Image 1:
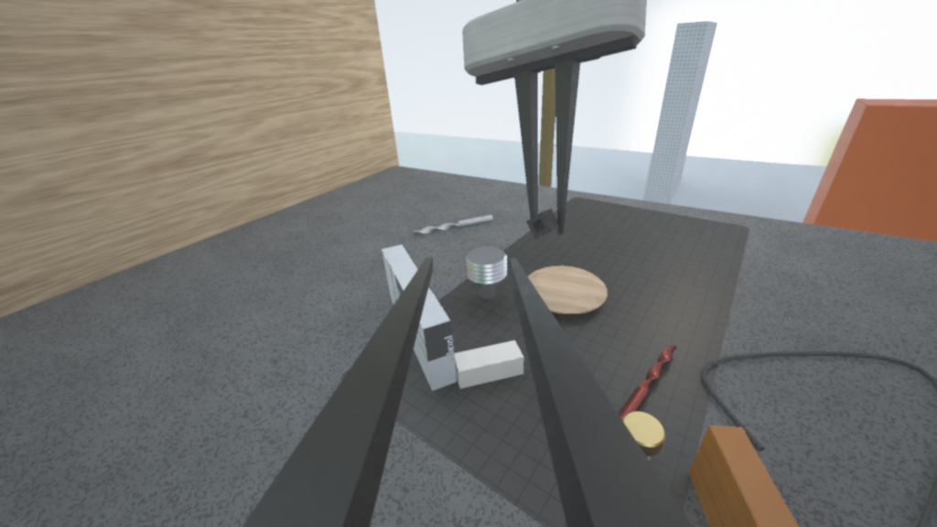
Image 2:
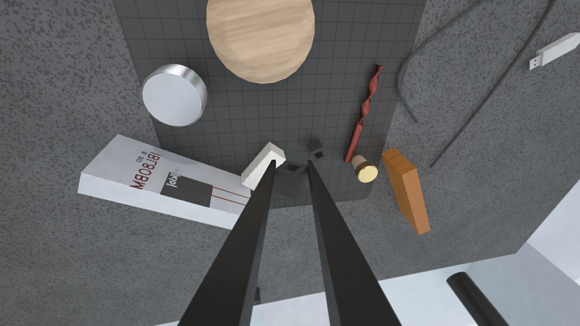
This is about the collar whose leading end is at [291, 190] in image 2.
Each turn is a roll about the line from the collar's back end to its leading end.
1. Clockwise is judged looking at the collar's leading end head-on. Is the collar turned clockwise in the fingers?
no

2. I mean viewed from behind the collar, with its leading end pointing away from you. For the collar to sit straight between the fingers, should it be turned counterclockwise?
yes

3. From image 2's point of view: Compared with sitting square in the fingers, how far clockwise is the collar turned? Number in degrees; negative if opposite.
+28.6

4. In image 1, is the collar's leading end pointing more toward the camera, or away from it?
toward
